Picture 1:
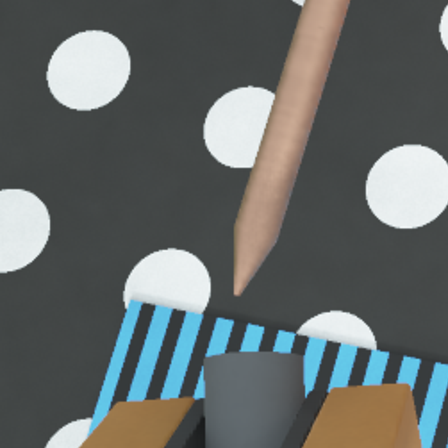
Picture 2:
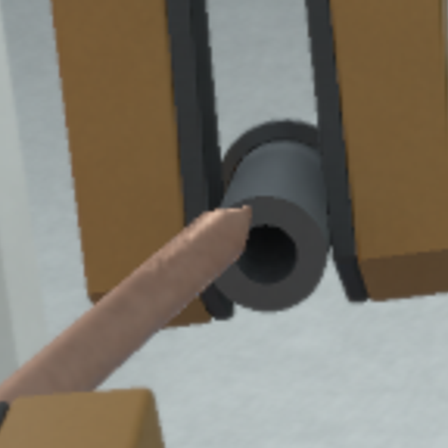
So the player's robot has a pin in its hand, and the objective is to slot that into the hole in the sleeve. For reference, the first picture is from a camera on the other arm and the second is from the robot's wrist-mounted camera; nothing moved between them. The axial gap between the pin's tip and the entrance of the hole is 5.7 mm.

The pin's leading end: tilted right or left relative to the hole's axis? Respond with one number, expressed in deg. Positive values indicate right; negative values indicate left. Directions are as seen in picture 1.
-17
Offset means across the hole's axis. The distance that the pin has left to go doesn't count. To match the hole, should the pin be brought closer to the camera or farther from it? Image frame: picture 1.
Farther
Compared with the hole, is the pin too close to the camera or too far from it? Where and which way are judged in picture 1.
Too close
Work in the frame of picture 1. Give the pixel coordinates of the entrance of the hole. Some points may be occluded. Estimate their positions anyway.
x=254, y=358
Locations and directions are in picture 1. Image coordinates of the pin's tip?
x=236, y=295
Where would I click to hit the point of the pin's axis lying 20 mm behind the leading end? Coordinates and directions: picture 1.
x=293, y=109
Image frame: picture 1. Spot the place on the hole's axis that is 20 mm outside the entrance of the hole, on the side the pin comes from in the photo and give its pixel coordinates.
x=248, y=168
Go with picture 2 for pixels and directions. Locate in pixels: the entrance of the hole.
x=266, y=254
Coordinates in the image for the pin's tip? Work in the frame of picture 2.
x=248, y=210
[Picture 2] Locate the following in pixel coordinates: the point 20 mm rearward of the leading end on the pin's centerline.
x=146, y=300
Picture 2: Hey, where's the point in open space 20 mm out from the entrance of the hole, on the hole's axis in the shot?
x=245, y=319
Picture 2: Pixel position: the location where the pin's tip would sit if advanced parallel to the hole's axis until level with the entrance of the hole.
x=254, y=195
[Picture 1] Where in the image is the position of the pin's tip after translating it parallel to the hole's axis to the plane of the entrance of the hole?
x=238, y=351
